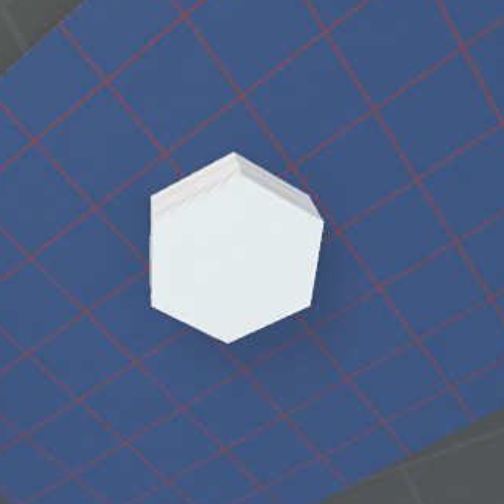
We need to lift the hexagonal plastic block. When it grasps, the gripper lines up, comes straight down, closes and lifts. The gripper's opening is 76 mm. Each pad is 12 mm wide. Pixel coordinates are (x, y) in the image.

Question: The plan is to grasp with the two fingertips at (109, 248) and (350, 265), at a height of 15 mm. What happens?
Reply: It's held firmly, and lifts cleanly.
